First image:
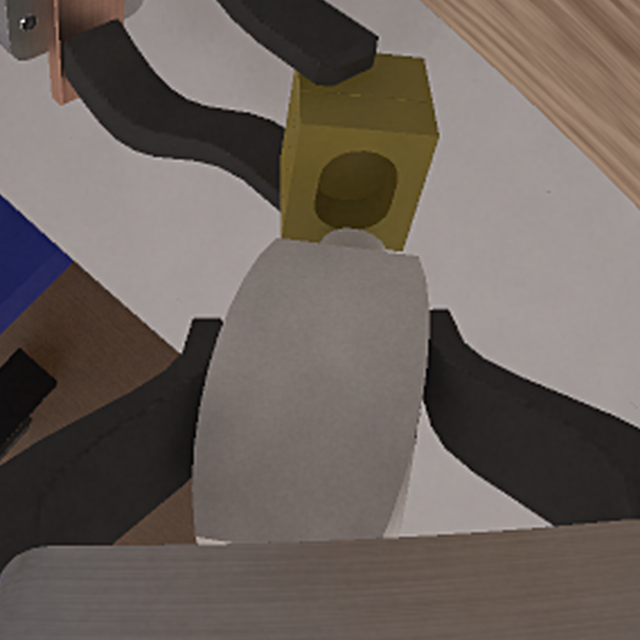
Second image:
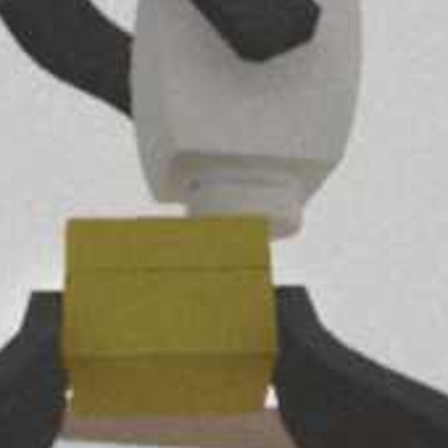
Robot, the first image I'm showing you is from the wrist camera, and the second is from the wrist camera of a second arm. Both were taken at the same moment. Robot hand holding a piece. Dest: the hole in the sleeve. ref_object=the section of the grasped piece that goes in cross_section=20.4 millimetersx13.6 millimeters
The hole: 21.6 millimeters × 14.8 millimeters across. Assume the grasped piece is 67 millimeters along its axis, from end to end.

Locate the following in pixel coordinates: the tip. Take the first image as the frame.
[353, 262]
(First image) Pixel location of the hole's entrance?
[355, 192]
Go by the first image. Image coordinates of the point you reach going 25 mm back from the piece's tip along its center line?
[331, 365]
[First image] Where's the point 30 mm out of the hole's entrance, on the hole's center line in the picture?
[366, 319]
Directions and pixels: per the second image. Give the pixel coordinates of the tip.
[244, 228]
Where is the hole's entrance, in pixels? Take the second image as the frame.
[166, 255]
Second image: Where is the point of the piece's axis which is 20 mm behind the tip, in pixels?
[242, 122]
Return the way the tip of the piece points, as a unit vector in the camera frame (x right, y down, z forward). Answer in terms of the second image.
[0.00, 0.96, -0.27]
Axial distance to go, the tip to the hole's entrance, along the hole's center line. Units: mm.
6 mm
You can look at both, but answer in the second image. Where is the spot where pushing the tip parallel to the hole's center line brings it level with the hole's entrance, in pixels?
[246, 258]
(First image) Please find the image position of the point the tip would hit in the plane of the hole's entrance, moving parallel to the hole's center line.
[351, 240]
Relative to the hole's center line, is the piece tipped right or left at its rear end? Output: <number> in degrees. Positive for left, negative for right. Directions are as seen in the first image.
12
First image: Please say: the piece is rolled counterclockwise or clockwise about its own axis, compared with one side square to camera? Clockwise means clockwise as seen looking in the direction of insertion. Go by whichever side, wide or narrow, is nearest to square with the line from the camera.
Counterclockwise
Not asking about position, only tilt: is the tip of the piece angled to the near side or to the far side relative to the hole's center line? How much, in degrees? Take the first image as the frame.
Far side, 1°
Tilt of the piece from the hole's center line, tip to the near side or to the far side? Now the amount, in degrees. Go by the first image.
Far side, 1°
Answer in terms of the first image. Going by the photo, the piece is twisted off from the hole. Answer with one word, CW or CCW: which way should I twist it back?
CW
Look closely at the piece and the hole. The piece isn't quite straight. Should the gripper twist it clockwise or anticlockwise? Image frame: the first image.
clockwise
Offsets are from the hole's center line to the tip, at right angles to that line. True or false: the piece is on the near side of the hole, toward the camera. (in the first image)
False
